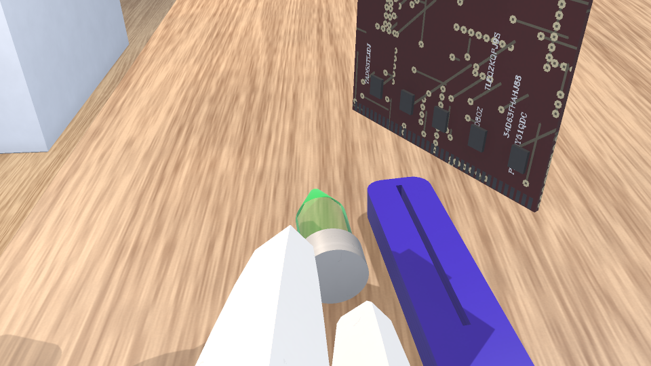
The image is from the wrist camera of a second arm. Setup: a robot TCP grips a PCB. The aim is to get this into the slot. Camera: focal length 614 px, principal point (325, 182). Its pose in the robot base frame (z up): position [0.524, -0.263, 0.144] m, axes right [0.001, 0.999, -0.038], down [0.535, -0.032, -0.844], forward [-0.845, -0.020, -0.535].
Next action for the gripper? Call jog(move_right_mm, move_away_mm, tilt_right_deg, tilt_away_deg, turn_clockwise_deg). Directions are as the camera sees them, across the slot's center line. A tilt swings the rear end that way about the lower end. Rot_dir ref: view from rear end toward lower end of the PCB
jog(0.0, -0.1, -3, 1, 29)
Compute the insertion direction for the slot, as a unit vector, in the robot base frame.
[0.00, 0.00, -1.00]
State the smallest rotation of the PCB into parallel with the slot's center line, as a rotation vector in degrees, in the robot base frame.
[3, -1, 0]
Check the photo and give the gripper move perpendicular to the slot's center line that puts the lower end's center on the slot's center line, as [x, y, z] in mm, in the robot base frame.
[0.1, 0.0, 0.0]
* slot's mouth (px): (427, 244)
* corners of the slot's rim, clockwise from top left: (396, 186), (402, 186), (469, 322), (461, 323)
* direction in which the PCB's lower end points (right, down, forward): [-0.02, 0.83, 0.55]
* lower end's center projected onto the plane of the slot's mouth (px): (427, 244)
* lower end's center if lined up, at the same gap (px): (433, 154)
